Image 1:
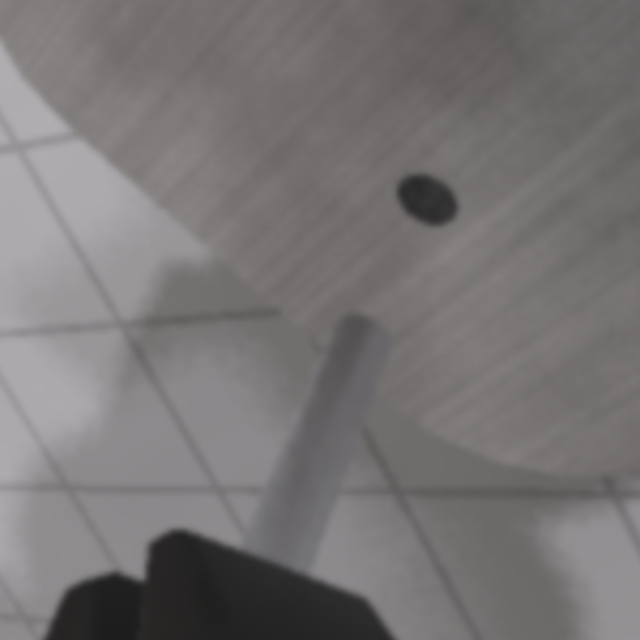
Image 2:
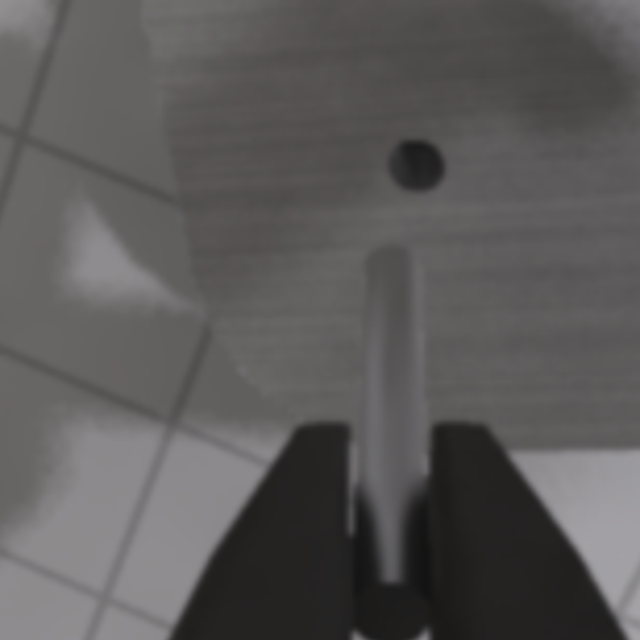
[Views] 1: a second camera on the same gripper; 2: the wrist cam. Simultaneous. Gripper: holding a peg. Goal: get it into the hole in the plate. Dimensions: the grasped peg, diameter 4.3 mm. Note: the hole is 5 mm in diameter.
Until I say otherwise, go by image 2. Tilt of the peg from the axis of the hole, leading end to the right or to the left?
Left

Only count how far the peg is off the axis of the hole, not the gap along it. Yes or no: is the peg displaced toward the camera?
No

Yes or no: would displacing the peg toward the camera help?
Yes
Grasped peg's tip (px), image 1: (362, 339)
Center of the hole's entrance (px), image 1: (427, 199)
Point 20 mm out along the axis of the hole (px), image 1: (328, 380)
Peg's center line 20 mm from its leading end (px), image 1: (274, 560)
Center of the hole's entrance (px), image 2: (416, 166)
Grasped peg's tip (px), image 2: (391, 270)
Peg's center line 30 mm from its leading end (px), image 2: (390, 584)
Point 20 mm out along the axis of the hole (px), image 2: (382, 297)
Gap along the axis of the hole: 1.51 cm
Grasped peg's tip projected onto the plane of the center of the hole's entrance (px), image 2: (416, 174)
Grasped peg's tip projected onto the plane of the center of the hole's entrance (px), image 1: (433, 206)

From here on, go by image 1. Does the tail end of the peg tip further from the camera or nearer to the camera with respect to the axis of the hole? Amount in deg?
Nearer, 7°
